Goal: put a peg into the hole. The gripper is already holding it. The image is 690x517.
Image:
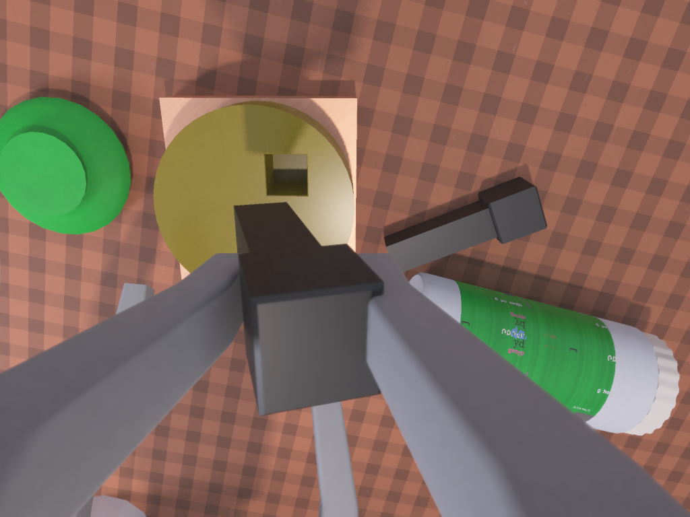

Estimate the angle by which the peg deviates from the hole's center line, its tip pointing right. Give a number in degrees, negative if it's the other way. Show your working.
Tip at (262, 229)
50 mm back along its center line: (288, 283)
If it were straight, that would be at (230, 290)
The difference has a component of 57.0 px right
At about 4.03 px/mm, that's 57.0 / 4.03 = 14.1 mm
Its rear end leans asin(14.1 / 50) = 16° that way, so its tip points left
So: -16
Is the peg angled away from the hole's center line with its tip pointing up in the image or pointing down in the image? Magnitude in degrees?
Down, 1 degree
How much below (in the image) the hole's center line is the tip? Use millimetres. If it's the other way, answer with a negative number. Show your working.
Tip at (262, 229), hole at (286, 175)
Gap along the axis ≈ 67.7 mm
Pushed straight in, it lands at (284, 185)
Its miss has a component of 10.0 px down in the image
Scale that way ≈ 2.13 px/mm
Offset = 10.0 / 2.13 = 4.7 mm
So: +4.7
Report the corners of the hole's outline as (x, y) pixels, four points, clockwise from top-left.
(264, 154), (306, 154), (307, 195), (266, 195)
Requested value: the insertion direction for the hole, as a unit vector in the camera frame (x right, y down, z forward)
[0.00, -0.36, 0.93]
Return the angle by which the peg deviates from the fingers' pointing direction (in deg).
17 degrees
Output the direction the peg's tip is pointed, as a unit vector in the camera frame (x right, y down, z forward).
[-0.28, -0.33, 0.90]
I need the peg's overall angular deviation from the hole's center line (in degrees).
16 degrees
